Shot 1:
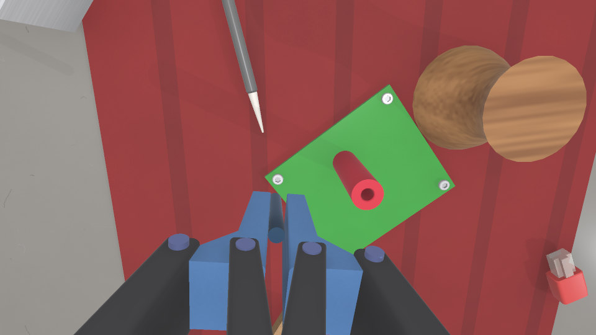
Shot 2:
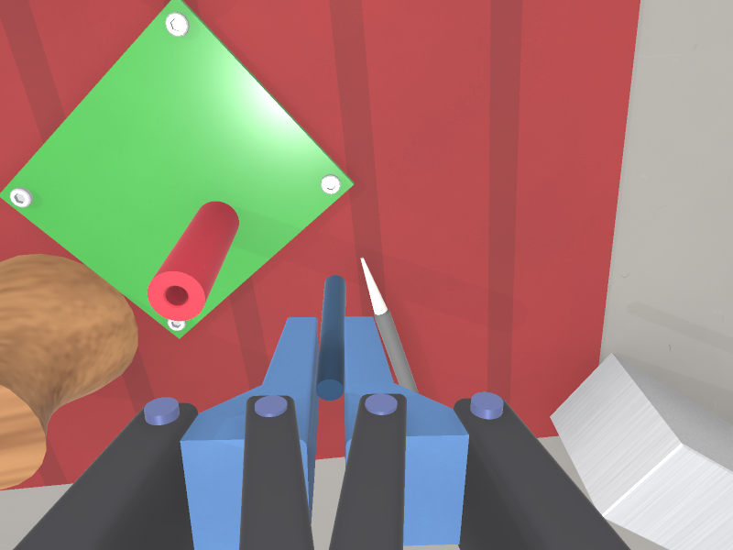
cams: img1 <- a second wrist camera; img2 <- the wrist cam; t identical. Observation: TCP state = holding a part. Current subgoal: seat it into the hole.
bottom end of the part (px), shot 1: (274, 198)
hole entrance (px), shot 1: (367, 194)
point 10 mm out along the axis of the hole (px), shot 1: (373, 203)
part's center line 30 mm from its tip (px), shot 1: (276, 225)
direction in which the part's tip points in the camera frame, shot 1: [-0.08, -0.21, 0.98]
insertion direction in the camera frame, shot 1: [-0.05, -0.28, 0.96]
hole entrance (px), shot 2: (176, 296)
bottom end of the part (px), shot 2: (335, 284)
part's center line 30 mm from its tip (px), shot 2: (331, 361)
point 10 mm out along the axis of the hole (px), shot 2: (165, 316)
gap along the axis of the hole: 2.0 mm
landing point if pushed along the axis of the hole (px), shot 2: (335, 280)
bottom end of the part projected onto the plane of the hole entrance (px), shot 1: (274, 197)
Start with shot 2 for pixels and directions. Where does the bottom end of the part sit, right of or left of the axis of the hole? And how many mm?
right, 36.7 mm
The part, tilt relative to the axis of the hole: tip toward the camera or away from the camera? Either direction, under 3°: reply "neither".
toward
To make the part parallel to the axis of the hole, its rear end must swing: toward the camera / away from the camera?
toward
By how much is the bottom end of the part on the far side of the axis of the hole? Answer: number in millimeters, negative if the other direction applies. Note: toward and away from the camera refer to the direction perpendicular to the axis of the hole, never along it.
-16.4
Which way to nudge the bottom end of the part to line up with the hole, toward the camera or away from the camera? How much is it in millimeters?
away, 16.4 mm
